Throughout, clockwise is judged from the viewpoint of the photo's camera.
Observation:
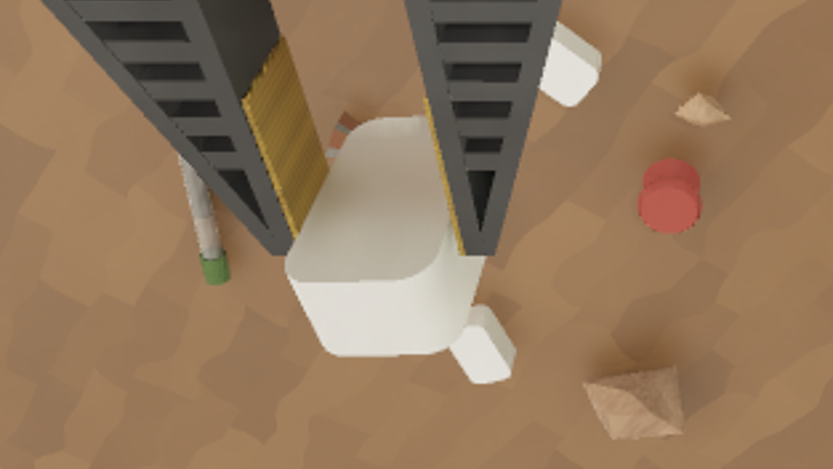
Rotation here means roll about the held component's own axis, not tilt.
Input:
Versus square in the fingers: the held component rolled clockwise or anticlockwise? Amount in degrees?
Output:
Clockwise, 2°
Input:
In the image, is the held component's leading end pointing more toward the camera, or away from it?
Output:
Away
